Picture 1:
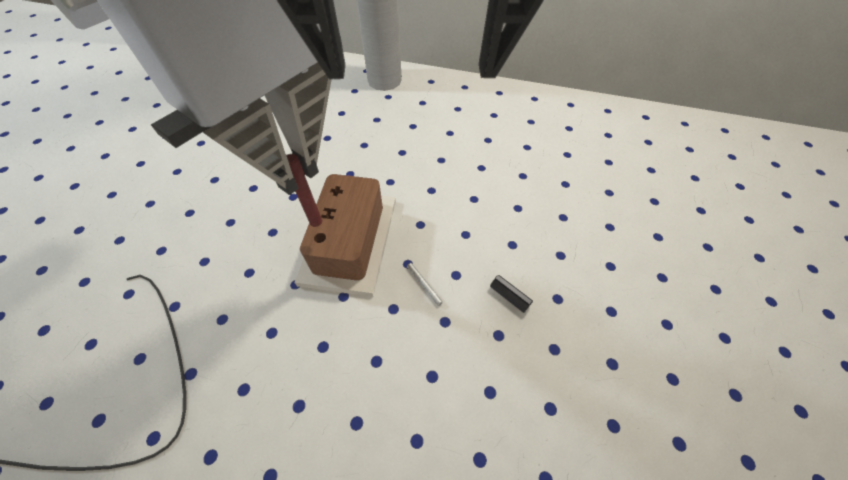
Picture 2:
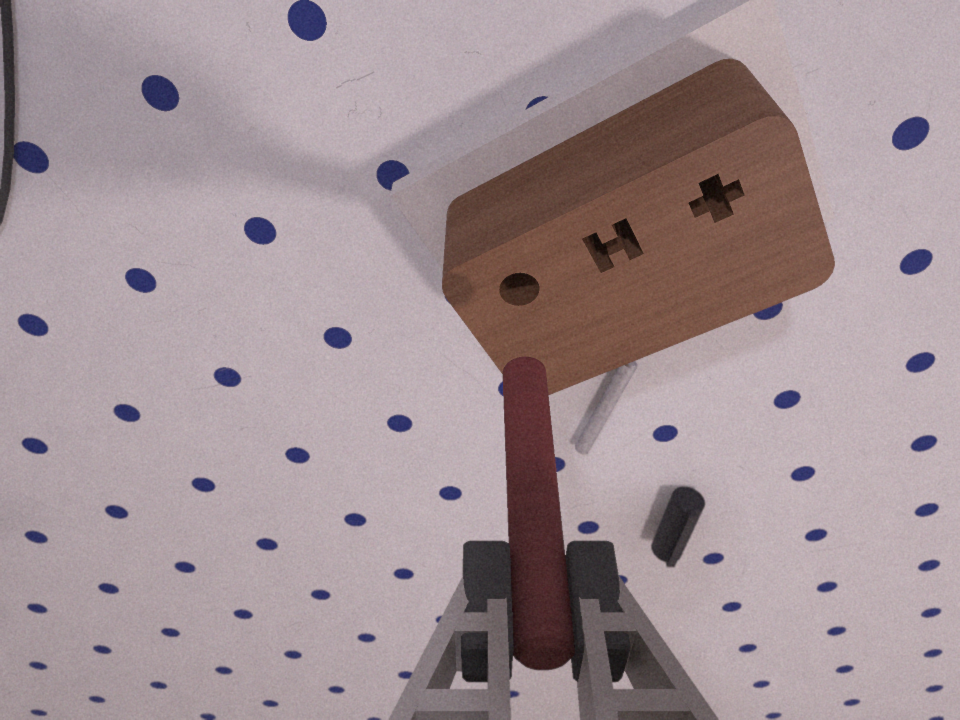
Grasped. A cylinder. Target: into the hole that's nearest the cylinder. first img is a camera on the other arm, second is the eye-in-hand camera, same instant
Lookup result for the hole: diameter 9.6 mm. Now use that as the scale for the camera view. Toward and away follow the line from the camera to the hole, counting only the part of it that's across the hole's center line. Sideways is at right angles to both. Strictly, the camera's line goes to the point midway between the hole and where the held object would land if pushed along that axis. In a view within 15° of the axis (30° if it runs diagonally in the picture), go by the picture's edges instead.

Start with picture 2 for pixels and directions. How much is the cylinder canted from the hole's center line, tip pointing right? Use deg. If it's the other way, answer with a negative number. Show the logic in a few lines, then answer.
Tip at [524, 369]
50 mm back along its center line: [538, 574]
If it were straight, that would be at [538, 574]
The difference has a component of 0.0 px right
At about 6.17 px/mm, that's 0.0 / 6.17 = 0.0 mm
Its rear end leans asin(0.0 / 50) = 0° that way
So: 0
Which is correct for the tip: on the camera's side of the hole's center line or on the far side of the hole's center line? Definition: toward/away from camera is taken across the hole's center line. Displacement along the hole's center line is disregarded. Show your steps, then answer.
Picture 2: tip at [524, 369], hole at [519, 289]
Picture 1: tip at [316, 222], hole at [320, 237]
Let g be the gap along the axis, d the offset away from picture 2's camera, and s the offset to the right in picture 2
s ≈ -0.2 mm
In picture 2 it looks 17.2 mm out along the axis: 0.58 g + 0.82 d = 17.2
In picture 1 it looks 11.3 mm out along the axis: 0.58 g - 0.7 d + 0.41 s = 11.3
Solving: g = 24.2 mm, d = 3.8 mm
So: far side
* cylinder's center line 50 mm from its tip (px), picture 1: [296, 175]
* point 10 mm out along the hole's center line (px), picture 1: [316, 230]
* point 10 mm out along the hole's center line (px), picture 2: [521, 315]
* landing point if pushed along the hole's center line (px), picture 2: [519, 302]
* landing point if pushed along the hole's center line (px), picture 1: [323, 240]
